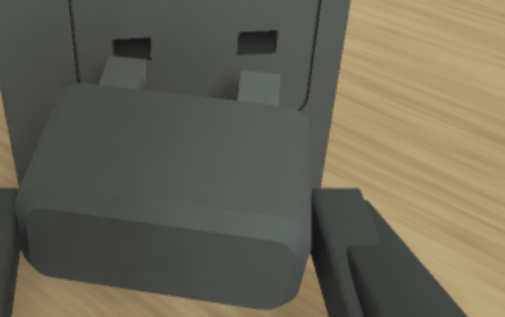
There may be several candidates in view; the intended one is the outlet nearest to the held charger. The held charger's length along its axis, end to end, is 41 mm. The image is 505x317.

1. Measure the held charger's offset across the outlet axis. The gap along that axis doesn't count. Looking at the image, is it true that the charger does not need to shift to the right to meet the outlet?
No
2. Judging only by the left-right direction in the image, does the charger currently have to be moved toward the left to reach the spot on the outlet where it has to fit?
No
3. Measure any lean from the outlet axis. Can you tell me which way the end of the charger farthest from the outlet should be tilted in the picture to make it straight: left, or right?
Right
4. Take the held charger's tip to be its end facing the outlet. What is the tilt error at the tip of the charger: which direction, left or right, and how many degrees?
Right, 12°
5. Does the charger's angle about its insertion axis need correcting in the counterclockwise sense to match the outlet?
Yes.
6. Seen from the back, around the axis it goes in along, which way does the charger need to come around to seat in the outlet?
Counterclockwise
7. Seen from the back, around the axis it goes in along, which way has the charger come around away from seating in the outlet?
Clockwise
